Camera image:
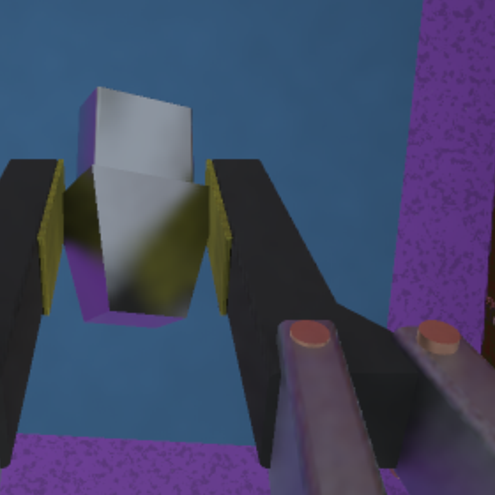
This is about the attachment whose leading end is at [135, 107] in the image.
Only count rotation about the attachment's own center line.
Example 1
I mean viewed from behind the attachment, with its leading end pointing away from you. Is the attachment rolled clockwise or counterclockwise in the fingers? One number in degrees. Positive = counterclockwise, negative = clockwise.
-25
